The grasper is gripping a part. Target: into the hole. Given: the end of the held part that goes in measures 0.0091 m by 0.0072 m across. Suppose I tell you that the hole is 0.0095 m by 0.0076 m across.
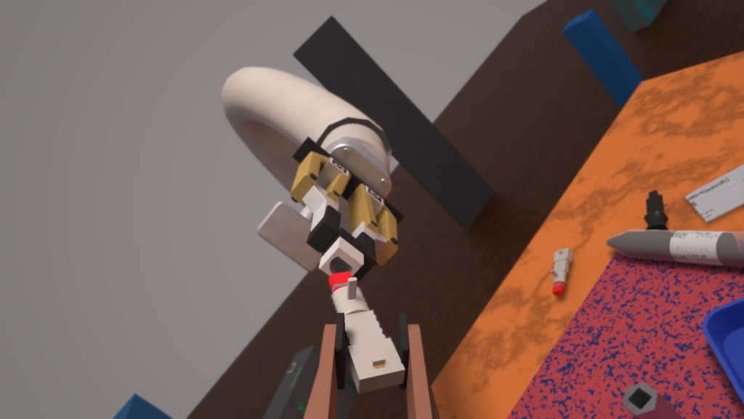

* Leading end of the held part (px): (339, 277)
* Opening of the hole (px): (341, 266)
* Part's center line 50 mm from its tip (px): (381, 381)
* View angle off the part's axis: 41°
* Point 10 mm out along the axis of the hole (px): (339, 277)
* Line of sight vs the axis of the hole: 25°
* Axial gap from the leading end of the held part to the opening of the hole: 10 mm
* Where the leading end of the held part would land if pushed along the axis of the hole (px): (341, 267)
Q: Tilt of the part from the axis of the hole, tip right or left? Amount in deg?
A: Left, 18°
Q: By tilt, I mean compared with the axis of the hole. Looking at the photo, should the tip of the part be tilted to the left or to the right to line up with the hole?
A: To the right.
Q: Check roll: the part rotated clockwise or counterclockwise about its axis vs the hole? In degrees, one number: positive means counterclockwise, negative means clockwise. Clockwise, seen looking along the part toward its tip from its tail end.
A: 39
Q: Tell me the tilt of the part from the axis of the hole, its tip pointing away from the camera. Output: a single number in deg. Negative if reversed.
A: -12
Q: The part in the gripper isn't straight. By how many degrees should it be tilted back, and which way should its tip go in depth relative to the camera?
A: 12°, tip away from the camera
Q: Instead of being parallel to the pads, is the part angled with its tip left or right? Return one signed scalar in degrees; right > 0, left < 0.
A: -18
